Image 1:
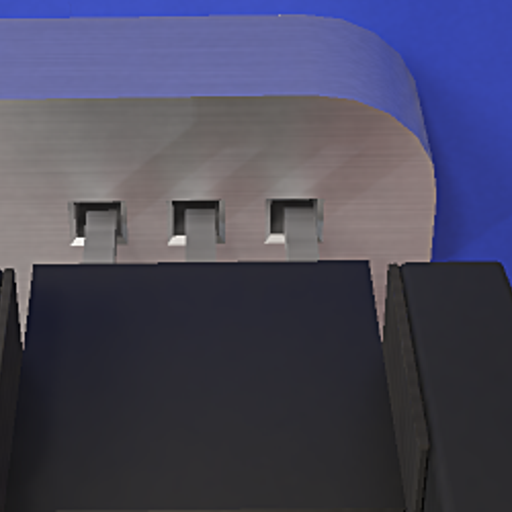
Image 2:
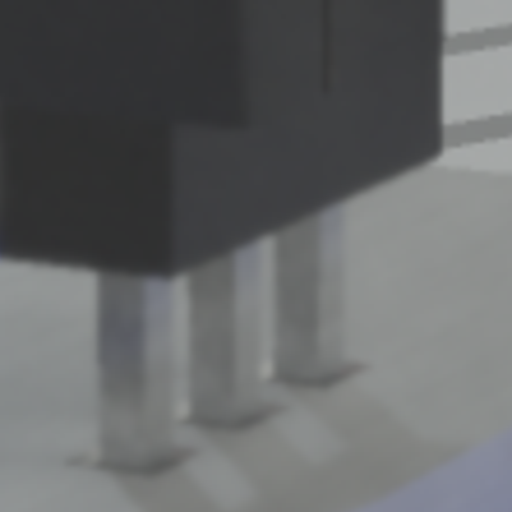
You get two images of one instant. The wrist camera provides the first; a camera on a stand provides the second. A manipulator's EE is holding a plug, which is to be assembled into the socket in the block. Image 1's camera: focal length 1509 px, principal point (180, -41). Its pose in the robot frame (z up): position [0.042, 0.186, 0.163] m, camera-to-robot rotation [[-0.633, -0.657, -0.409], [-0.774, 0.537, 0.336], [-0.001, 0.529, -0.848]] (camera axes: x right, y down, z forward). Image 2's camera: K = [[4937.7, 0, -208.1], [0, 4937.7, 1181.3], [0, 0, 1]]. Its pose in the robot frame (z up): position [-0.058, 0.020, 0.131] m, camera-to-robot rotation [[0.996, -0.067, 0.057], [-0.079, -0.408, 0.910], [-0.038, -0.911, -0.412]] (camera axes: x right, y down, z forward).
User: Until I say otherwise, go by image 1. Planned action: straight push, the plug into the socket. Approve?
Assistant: Yes. It's lined up and straight, so slide it straight in.

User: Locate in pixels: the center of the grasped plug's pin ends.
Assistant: (200, 220)

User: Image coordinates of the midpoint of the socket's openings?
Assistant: (196, 222)

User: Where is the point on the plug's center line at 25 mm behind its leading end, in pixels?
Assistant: (204, 471)

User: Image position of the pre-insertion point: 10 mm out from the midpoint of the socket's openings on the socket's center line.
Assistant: (197, 311)

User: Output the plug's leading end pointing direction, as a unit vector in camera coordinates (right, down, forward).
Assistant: [0.00, -0.53, 0.85]

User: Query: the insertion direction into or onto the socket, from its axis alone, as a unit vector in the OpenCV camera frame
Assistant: [0.00, -0.53, 0.85]

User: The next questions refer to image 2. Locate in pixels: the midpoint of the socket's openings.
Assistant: (221, 413)

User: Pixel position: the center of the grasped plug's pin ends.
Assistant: (224, 412)

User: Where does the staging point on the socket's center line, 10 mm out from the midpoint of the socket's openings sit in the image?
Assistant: (221, 195)

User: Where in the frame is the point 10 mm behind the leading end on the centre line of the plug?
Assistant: (224, 194)

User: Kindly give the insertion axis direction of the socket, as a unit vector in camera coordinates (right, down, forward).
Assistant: [0.04, 0.91, 0.41]

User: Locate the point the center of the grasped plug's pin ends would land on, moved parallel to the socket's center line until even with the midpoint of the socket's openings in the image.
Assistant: (224, 415)

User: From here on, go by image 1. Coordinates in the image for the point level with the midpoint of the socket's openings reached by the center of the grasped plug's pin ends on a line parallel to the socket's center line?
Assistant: (200, 219)

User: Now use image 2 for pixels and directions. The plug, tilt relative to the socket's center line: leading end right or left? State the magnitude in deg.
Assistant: 0°
